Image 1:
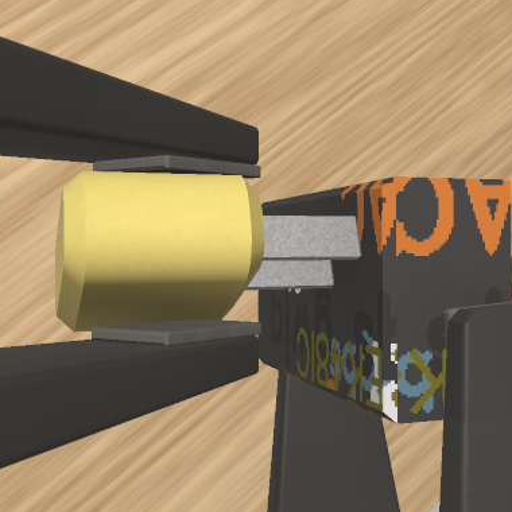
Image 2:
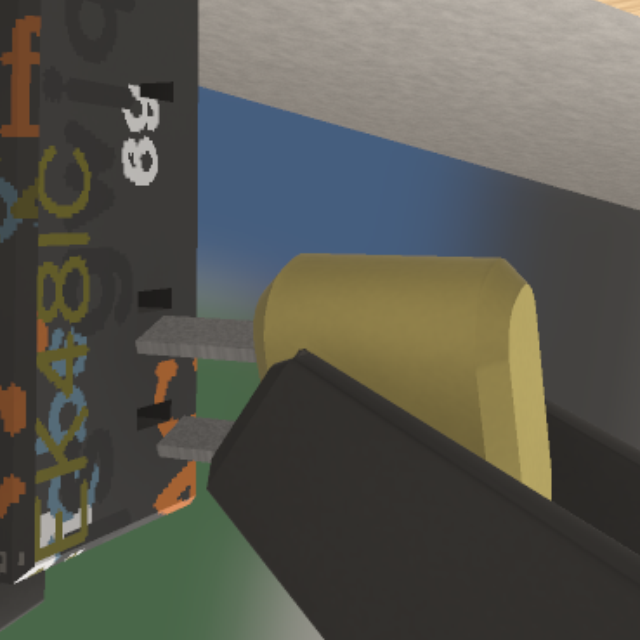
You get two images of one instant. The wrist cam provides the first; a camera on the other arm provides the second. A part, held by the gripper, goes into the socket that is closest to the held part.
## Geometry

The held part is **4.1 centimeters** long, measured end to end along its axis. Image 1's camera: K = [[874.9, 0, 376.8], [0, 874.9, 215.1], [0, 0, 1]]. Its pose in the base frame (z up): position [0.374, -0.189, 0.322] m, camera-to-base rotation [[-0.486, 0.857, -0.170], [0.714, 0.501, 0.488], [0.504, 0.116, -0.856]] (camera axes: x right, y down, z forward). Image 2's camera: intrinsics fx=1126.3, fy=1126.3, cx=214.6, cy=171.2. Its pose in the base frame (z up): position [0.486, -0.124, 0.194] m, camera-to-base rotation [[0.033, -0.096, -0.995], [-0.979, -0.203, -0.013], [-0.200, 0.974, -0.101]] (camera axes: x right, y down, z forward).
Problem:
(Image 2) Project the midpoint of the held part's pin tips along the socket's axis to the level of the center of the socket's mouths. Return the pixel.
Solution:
(156,385)
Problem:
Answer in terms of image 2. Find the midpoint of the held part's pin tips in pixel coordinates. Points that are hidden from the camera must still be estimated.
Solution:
(158,385)
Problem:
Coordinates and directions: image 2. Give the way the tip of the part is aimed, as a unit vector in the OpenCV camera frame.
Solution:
[-0.88, 0.01, 0.48]
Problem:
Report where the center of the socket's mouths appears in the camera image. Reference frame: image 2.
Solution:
(155,357)
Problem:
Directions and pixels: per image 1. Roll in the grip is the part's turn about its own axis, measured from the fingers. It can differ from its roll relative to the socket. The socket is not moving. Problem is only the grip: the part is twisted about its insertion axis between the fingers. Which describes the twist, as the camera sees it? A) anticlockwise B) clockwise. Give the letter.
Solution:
A
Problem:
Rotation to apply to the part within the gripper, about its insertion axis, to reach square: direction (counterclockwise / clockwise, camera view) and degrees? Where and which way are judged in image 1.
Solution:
clockwise, 21°
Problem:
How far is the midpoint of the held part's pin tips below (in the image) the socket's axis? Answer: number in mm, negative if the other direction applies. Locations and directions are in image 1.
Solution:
-0.3
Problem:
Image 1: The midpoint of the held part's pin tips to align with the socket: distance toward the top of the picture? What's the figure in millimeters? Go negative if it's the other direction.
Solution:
-0.3
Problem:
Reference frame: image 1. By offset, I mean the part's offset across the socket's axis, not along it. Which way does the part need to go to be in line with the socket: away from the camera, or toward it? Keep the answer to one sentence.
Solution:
It needs to go away from the camera.
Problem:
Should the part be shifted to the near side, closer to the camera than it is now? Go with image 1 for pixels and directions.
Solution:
No
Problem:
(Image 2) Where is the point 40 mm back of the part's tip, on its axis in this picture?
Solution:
(519,418)
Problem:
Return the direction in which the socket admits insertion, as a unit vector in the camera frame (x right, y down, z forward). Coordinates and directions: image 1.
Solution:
[0.92, 0.01, 0.38]
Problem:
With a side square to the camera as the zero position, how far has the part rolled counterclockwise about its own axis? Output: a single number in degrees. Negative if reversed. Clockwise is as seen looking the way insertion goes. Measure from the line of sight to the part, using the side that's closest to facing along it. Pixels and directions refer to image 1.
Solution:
21
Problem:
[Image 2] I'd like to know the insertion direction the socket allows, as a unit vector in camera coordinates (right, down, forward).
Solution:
[-0.88, 0.01, 0.48]
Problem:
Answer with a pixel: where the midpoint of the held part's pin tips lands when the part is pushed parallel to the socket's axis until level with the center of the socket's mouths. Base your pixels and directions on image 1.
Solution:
(346,253)
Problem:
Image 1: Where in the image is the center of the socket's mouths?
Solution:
(339,255)
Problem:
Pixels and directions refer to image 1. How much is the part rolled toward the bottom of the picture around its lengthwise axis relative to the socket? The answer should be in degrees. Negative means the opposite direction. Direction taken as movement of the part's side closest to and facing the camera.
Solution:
-21
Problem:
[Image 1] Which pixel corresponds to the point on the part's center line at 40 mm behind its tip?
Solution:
(67,255)
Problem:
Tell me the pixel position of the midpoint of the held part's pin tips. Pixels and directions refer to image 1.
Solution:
(344,253)
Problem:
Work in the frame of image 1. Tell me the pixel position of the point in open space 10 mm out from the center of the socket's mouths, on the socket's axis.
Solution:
(277,255)
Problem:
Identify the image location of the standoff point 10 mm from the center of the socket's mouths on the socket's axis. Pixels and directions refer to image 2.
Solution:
(234,363)
